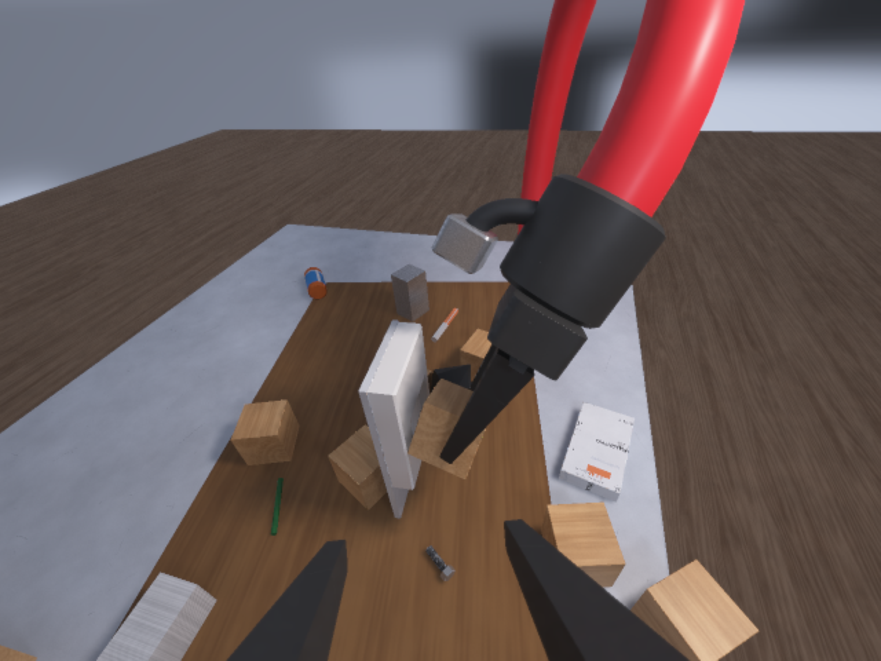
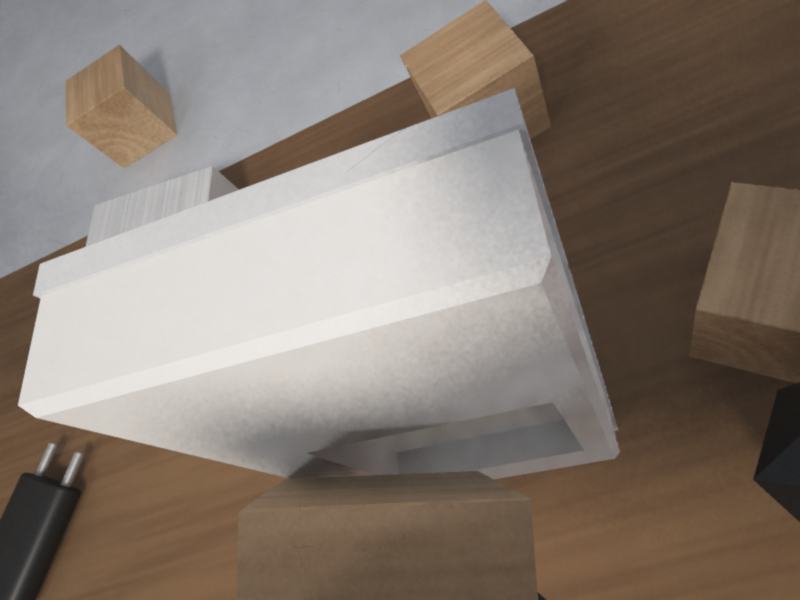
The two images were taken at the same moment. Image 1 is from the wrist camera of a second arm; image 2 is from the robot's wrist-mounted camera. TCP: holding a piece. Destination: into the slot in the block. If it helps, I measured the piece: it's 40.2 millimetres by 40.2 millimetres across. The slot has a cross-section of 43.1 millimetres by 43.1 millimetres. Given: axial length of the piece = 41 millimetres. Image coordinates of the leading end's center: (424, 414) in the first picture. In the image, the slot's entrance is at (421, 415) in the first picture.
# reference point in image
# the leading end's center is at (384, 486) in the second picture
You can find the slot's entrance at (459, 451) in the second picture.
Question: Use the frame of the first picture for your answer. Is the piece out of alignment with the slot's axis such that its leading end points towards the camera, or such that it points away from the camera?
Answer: towards
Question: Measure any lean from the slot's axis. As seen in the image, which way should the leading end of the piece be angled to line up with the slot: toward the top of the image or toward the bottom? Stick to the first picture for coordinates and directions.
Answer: bottom
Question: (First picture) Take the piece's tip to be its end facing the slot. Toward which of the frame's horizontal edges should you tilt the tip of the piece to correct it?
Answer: Toward the bottom edge
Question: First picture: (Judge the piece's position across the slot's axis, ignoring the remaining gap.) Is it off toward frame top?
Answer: Yes
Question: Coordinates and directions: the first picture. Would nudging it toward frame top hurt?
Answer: Yes
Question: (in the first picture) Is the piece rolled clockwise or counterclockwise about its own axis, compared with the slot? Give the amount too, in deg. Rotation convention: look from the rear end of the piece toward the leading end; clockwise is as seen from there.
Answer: clockwise, 23.9°
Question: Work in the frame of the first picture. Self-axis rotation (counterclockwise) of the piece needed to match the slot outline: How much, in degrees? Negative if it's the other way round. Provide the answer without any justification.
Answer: 23.9
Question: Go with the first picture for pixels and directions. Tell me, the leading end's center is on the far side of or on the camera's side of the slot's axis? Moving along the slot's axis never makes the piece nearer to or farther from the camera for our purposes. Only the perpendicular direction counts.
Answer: camera's side
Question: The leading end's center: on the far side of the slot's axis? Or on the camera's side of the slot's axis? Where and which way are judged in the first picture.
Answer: camera's side
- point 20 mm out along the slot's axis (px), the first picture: (447, 418)
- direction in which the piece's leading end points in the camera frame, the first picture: [-0.92, -0.36, 0.16]
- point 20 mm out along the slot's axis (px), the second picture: (476, 564)
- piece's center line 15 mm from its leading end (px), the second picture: (386, 580)
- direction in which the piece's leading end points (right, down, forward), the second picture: [-0.03, -0.98, 0.20]
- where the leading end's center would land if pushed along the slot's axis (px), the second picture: (381, 447)
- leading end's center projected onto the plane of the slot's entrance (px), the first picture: (415, 413)
